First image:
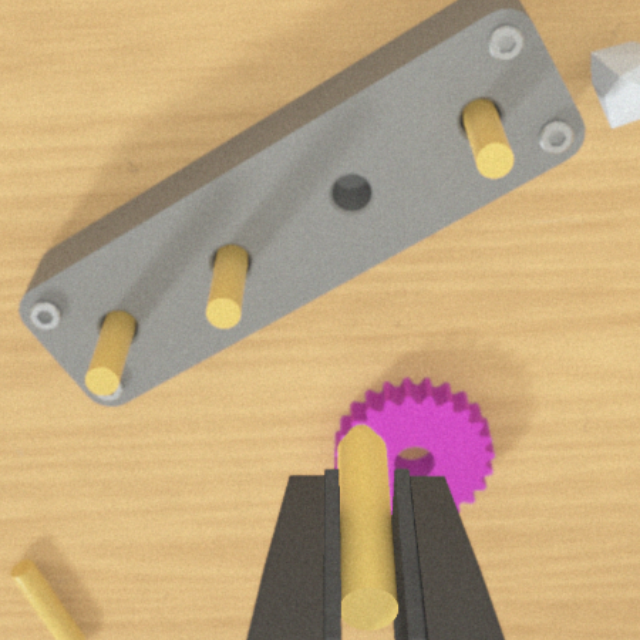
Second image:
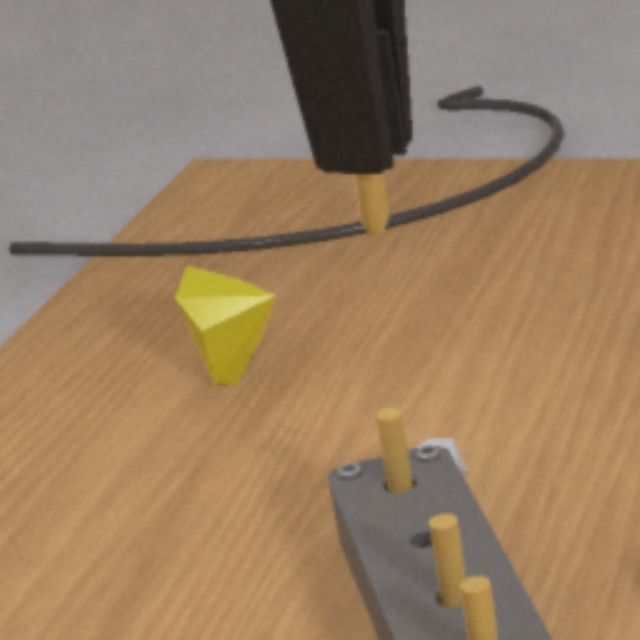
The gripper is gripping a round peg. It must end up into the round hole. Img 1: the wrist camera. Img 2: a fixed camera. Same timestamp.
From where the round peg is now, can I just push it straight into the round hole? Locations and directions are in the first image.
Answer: Yes. It's lined up and straight, so guide it straight in.
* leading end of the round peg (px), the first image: x=361, y=433
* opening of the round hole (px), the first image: x=352, y=194
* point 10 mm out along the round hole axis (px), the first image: x=353, y=216
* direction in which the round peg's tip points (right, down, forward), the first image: [-0.01, -0.54, 0.84]
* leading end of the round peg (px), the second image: x=376, y=233
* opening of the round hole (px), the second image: x=426, y=537
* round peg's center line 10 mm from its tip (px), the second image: x=370, y=189
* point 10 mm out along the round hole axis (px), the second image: x=420, y=500
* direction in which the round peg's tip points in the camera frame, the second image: [0.03, 0.87, 0.49]
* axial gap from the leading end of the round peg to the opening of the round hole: 77.1 mm
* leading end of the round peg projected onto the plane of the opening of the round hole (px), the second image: x=424, y=537
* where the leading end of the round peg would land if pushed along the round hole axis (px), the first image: x=350, y=193
